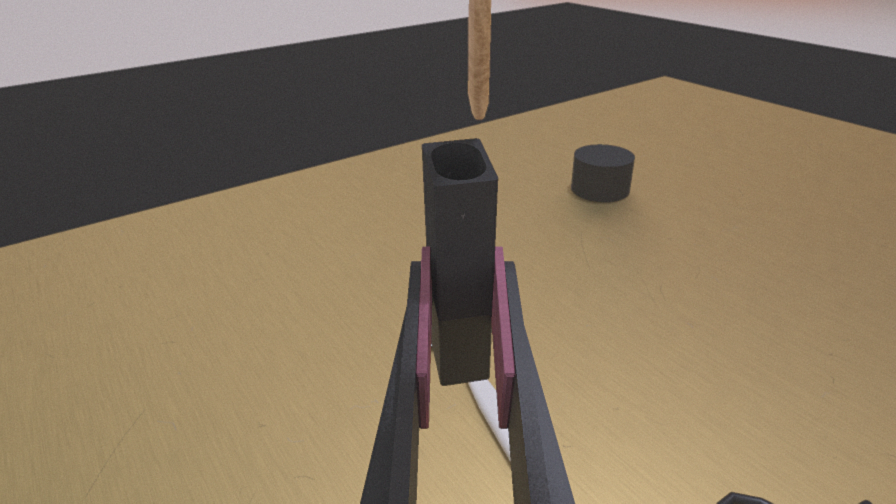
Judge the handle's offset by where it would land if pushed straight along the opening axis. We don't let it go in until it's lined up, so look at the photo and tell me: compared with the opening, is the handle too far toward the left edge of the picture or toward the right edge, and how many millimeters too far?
Toward the right edge, 4 mm
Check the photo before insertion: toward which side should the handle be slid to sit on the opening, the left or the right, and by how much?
The left, 4 mm
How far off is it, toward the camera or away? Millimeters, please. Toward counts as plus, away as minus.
-19 mm
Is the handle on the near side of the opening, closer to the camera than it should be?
No
